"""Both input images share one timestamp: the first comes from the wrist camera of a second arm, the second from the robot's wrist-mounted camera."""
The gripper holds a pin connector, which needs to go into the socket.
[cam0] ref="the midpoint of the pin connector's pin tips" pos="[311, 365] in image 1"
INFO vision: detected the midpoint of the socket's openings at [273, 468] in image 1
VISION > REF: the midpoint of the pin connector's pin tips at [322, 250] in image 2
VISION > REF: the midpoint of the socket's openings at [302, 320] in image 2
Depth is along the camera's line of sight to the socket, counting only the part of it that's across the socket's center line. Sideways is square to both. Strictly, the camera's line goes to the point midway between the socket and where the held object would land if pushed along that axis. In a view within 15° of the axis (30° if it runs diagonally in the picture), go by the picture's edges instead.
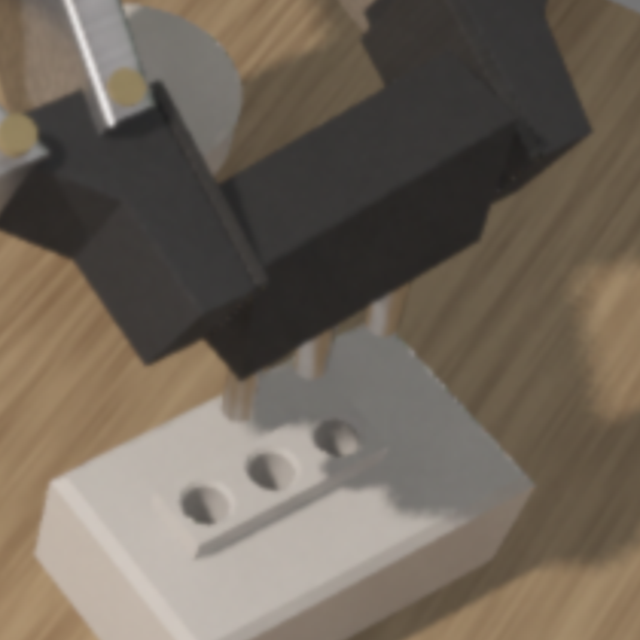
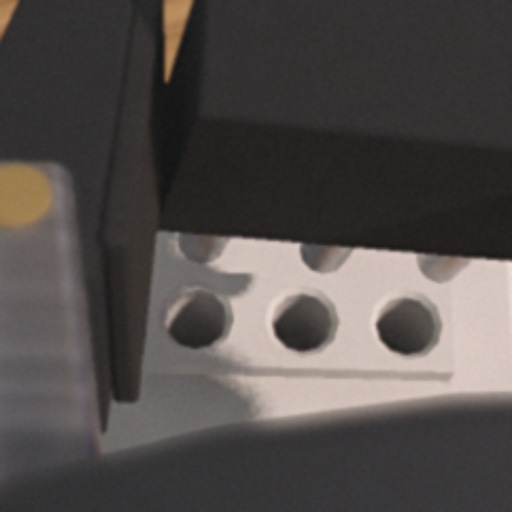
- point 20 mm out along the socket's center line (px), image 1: [305, 382]
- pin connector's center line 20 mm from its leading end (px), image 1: [330, 273]
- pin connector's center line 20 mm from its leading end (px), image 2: [377, 174]
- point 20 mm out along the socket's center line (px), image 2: [319, 261]
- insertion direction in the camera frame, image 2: [-0.12, 0.47, 0.87]
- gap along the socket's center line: 23.7 mm
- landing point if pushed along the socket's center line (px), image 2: [302, 321]
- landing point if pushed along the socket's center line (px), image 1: [272, 467]
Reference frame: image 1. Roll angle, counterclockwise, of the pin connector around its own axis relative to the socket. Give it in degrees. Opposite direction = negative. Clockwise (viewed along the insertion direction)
0
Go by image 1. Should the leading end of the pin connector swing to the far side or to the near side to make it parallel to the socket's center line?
near side
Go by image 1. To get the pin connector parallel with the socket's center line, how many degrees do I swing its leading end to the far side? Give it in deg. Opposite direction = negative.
-6
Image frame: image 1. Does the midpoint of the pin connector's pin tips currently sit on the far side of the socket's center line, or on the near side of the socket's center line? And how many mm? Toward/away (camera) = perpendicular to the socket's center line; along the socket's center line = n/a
0.1 mm to the far side
